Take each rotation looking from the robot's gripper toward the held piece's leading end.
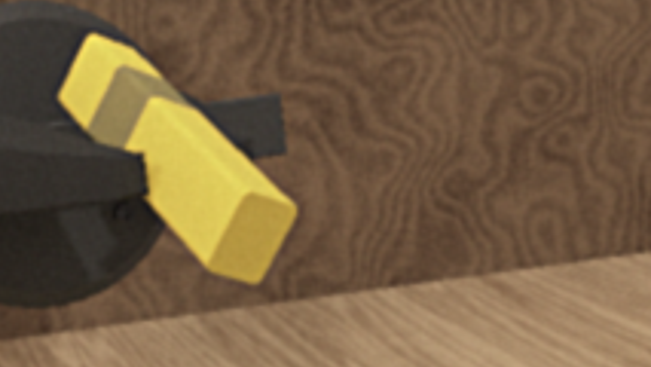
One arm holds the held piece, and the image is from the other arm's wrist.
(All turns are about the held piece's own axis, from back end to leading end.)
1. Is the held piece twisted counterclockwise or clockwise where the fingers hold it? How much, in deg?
Counterclockwise, 26°
